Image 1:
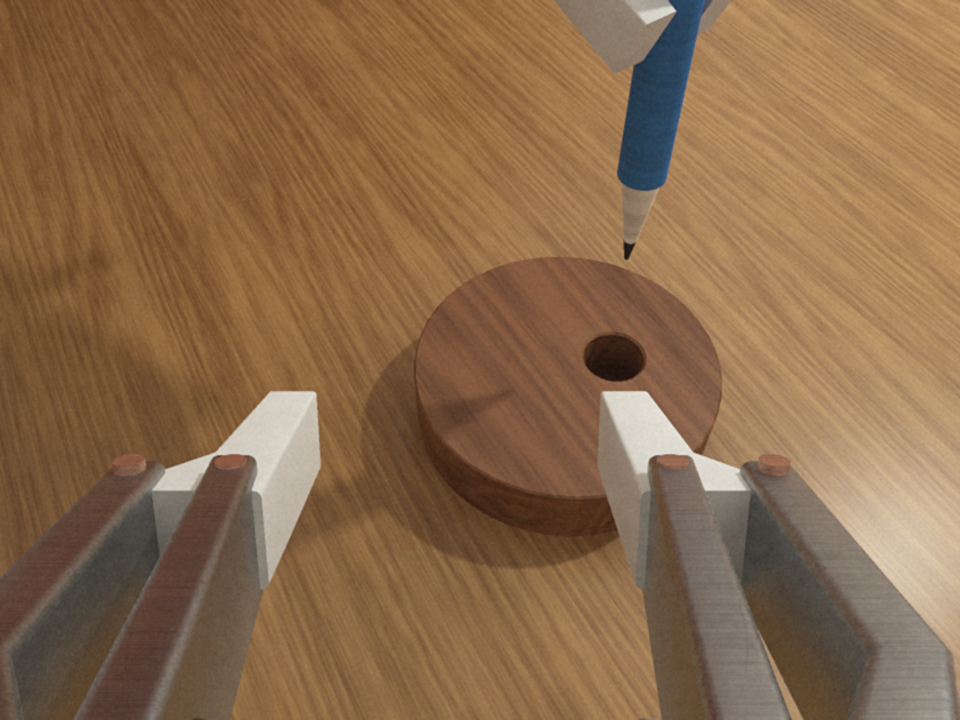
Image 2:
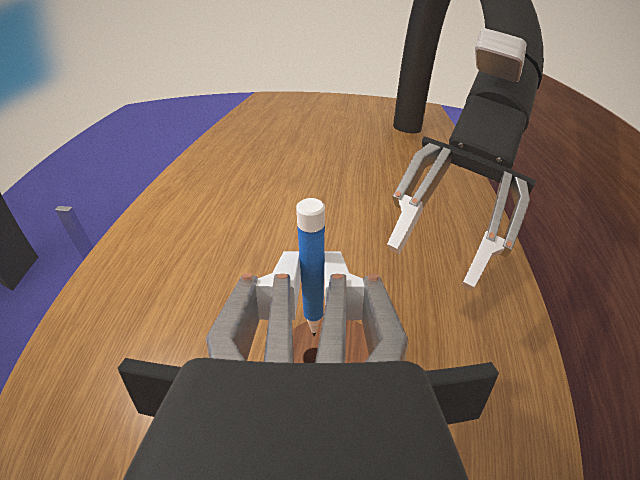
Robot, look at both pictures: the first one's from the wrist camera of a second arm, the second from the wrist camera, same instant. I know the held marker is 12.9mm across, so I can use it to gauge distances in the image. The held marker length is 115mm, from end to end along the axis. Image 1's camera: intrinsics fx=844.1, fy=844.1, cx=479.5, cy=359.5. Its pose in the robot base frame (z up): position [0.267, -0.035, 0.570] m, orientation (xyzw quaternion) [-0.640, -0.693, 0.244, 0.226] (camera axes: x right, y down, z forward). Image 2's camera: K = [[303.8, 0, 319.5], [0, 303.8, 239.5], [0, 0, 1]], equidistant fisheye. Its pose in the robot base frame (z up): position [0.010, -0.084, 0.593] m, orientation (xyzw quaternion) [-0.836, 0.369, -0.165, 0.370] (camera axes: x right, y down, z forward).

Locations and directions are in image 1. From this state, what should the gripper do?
It's lined up and straight, so slide it straight in.
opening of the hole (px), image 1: [613, 356]
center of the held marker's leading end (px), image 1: [626, 258]
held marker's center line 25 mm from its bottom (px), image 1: [639, 190]
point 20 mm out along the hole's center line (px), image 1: [621, 315]
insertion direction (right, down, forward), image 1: [0.00, 0.63, 0.78]
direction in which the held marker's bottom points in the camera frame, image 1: [0.00, 0.63, 0.78]
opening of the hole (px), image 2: [315, 357]
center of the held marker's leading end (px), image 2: [314, 335]
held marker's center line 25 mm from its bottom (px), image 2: [313, 317]
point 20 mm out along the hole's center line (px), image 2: [314, 346]
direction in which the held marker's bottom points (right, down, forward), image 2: [0.00, 0.74, 0.68]
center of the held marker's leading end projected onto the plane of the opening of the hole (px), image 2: [314, 360]
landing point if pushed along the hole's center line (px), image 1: [608, 351]
